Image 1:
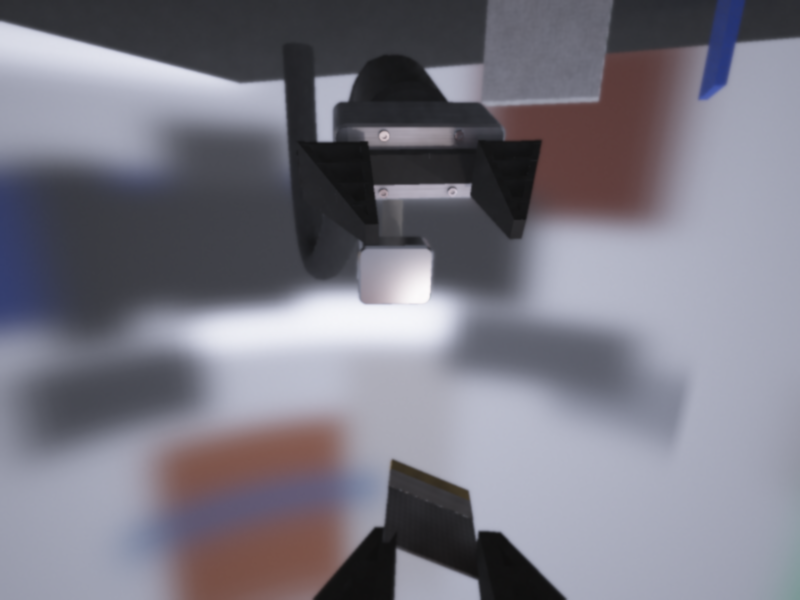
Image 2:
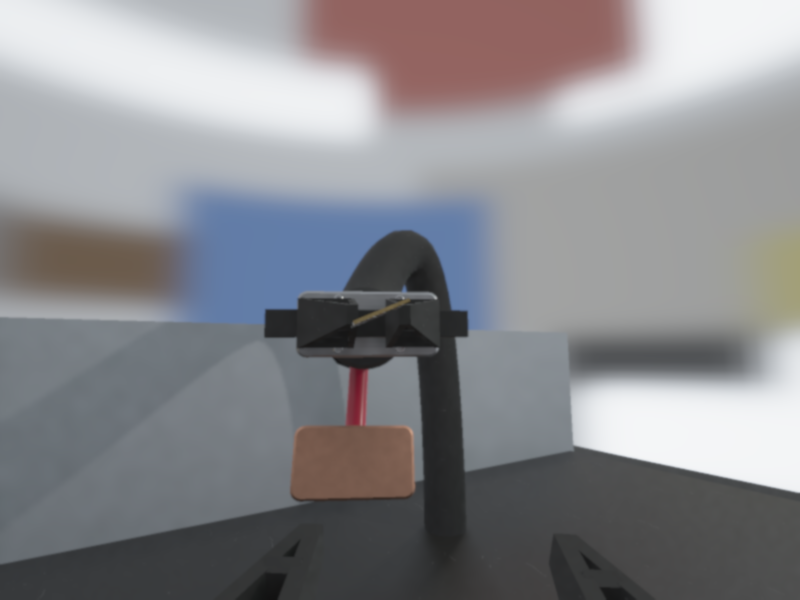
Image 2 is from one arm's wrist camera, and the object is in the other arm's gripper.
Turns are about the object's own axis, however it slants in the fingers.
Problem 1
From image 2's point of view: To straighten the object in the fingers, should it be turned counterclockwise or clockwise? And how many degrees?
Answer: 23 deg clockwise
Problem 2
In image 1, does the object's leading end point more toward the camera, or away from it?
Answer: away
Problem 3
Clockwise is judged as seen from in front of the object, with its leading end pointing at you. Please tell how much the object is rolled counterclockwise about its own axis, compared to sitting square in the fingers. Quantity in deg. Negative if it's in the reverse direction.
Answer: +23
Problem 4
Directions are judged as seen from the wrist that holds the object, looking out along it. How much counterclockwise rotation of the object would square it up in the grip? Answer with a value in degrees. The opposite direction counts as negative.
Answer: +23
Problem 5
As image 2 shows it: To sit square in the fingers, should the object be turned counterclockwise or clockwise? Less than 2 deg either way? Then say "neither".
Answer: clockwise
